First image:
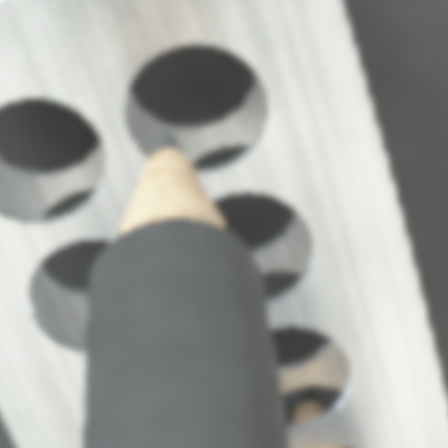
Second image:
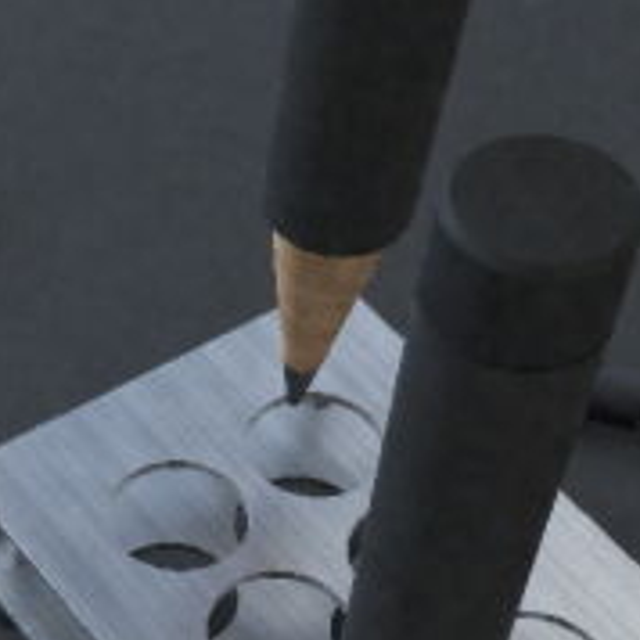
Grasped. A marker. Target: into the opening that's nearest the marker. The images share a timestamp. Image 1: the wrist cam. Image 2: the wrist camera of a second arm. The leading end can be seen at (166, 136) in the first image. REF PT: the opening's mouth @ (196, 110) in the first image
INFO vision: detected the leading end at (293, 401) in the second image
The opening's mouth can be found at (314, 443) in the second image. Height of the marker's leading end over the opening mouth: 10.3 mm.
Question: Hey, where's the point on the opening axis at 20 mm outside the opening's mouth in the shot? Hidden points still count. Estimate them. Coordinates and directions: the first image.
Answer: (203, 163)

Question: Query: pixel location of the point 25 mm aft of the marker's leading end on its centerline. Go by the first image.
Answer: (172, 227)

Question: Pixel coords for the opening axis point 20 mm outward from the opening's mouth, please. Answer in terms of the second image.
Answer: (331, 345)

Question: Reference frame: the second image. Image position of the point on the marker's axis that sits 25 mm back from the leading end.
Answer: (320, 278)

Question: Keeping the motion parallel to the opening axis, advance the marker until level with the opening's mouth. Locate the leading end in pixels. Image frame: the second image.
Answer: (285, 450)

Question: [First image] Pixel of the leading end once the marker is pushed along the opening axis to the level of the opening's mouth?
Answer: (164, 110)

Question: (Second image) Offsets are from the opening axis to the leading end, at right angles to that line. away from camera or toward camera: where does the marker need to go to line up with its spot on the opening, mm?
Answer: away from camera, 2.0 mm

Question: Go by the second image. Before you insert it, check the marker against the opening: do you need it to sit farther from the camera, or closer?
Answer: Farther

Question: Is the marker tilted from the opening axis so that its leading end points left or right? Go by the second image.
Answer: left

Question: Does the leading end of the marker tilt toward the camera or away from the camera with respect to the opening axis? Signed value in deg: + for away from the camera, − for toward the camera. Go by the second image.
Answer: 4

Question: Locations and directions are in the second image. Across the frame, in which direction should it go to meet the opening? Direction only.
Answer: right

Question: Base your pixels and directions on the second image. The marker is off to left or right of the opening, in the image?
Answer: Left
